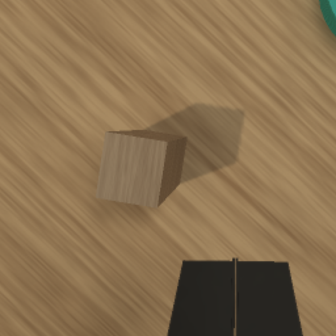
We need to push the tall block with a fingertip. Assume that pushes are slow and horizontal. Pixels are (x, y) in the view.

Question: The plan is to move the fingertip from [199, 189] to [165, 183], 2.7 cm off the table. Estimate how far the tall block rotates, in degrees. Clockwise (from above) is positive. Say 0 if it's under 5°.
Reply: 31
